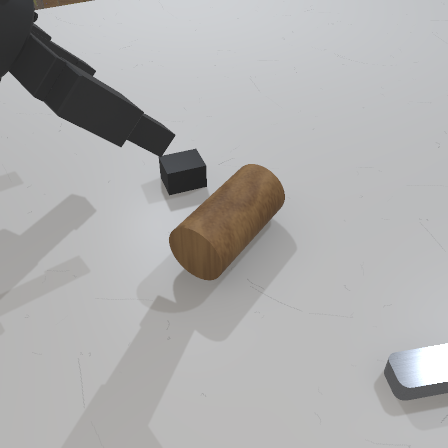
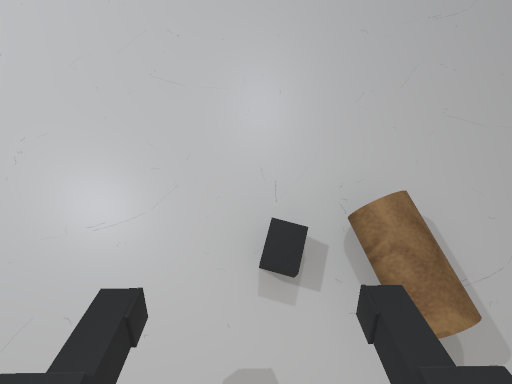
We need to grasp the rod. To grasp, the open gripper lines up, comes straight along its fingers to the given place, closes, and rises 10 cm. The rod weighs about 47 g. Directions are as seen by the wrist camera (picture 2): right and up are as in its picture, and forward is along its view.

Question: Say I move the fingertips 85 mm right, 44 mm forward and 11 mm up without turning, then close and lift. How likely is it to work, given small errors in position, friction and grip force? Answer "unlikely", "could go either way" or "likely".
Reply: could go either way

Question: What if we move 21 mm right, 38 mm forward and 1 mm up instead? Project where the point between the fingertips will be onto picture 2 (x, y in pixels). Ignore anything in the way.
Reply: (293, 273)

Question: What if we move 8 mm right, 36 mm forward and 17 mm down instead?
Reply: (268, 308)
